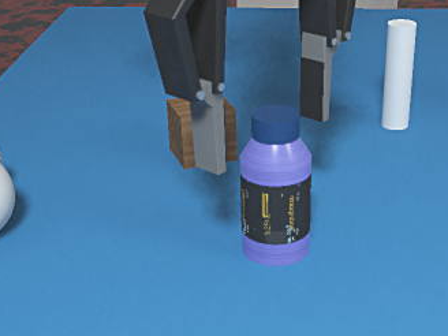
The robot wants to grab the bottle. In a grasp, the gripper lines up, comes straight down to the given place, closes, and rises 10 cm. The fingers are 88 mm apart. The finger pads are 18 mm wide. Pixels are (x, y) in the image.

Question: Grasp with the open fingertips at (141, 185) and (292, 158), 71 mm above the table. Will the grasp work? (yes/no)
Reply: no
